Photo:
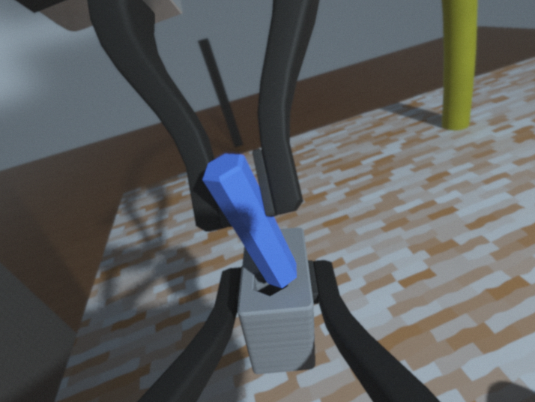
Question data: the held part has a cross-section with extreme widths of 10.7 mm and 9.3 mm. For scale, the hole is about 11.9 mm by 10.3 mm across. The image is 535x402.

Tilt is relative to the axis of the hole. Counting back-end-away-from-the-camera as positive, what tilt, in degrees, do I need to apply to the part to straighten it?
4 degrees

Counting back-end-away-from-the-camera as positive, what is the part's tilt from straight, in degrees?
-4 degrees

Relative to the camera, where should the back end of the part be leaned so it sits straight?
Away from the camera

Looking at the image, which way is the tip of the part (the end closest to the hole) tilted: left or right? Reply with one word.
right

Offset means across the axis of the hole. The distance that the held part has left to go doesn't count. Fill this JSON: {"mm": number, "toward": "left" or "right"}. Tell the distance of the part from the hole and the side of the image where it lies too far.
{"mm": 4.2, "toward": "right"}

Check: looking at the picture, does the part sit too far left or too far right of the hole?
Too far right

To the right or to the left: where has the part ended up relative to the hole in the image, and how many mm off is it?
To the right, 4.2 mm
